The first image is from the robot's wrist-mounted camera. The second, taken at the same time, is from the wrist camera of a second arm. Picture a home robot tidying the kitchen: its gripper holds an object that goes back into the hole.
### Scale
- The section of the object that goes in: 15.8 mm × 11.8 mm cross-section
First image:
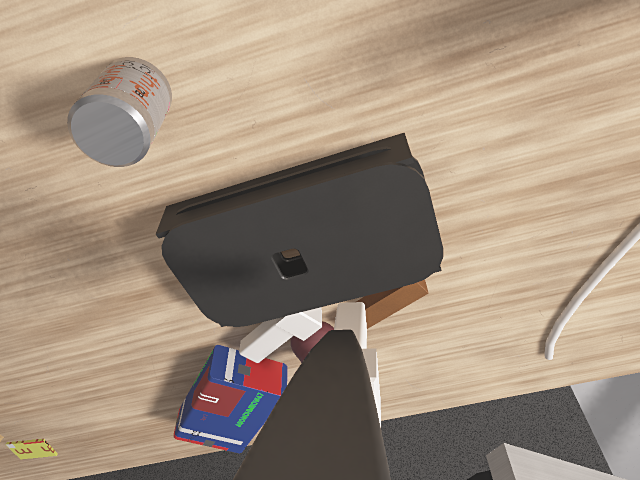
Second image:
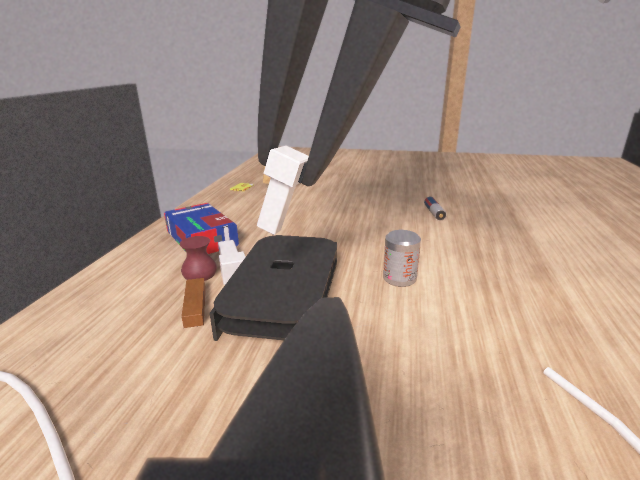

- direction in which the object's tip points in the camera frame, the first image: [0.09, -0.34, 0.93]
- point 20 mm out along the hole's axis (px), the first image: (288, 292)

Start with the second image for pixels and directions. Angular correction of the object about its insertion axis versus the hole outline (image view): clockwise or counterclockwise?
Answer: counterclockwise

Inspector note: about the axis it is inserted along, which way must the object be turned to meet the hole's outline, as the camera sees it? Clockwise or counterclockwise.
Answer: counterclockwise
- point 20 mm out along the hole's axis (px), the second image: (281, 243)

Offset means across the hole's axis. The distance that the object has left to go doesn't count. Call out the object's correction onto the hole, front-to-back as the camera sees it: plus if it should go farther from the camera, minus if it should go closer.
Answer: +29 mm

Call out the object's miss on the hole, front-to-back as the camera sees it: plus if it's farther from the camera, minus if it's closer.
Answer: -29 mm

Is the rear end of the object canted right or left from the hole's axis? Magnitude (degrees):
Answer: 19.1° right

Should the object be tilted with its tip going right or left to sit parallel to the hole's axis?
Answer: right
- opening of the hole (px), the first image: (290, 264)
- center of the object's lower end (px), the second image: (268, 228)
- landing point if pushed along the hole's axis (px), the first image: (346, 249)

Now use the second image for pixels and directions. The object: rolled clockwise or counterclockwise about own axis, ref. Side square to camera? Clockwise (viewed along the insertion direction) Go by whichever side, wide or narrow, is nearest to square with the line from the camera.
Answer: clockwise
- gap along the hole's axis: 46 mm

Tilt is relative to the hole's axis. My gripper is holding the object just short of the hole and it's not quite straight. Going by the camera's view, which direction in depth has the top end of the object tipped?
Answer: Toward the camera
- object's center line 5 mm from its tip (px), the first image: (351, 323)
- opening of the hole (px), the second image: (282, 264)
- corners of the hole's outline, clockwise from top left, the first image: (270, 255), (296, 248), (308, 273), (283, 279)
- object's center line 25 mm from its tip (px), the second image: (278, 198)
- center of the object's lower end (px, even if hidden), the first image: (352, 317)
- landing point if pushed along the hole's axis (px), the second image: (272, 282)

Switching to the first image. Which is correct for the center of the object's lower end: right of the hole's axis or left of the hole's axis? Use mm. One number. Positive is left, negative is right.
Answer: -29
